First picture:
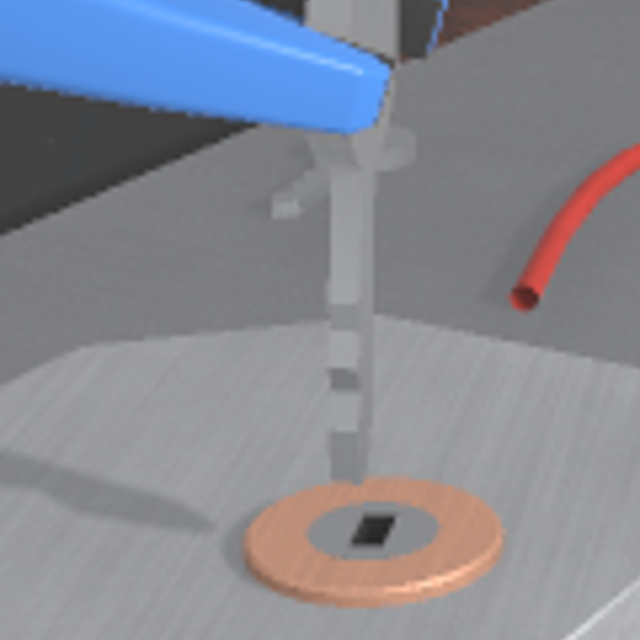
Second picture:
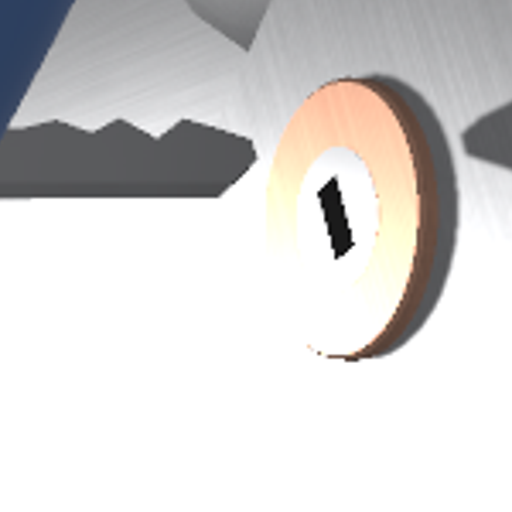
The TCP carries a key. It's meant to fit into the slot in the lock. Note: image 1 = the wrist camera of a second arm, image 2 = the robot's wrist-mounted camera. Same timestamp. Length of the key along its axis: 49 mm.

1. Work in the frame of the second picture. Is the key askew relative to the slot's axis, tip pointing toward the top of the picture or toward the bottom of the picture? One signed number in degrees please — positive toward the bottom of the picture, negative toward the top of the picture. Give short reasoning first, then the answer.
Tip at (248, 157)
20 mm back along its center line: (32, 157)
If it were straight, that would be at (36, 143)
The difference has a component of 13.7 px toward the bottom of the picture
At about 12.07 px/mm, that's 13.7 / 12.07 = 1.1 mm
Its tail end leans asin(1.1 / 20) = 3° that way, so its tip points toward the top of the picture
Final answer: -3
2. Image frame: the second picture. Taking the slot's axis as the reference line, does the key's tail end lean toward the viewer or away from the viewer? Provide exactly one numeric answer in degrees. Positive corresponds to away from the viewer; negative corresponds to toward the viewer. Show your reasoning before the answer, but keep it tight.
If it were straight, the key would be seen about 59° from end-on
It's seen about 61° from end-on
Its tail end leans 61 - 59 = 2° away from the viewer, so its tip points toward the viewer
Final answer: +2
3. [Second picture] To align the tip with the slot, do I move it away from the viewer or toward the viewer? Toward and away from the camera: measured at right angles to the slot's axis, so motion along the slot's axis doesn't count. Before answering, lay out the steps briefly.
The second picture: tip at (248, 157), slot at (336, 218)
The first picture: tip at (349, 479), slot at (373, 530)
Let g be the gap along the axis, d the offset away from the second picture's camera, and s the offset downward in the second picture
s ≈ -4.8 mm
In the second picture it looks 7.5 mm out along the axis: 0.84 g + 0.54 d + 0.01 s = 7.5
In the first picture it looks 4.7 mm out along the axis: 0.9 g - 0.31 d + 0.31 s = 4.7
Solving: g = 7.6 mm, d = 2.1 mm
Final answer: toward
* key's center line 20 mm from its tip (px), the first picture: (350, 268)
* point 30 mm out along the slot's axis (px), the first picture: (355, 225)
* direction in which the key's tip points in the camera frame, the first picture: [-0.05, 0.92, 0.38]
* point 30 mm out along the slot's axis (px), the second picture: (17, 201)
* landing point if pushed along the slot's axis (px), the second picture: (325, 162)
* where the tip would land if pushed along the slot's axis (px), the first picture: (353, 555)
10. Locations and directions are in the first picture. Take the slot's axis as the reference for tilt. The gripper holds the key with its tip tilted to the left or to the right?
The tip is tilted to the left.
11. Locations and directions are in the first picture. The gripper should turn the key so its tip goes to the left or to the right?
So the tip goes to the right.
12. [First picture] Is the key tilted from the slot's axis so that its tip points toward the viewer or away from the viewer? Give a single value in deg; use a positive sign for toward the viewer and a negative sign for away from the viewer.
+1
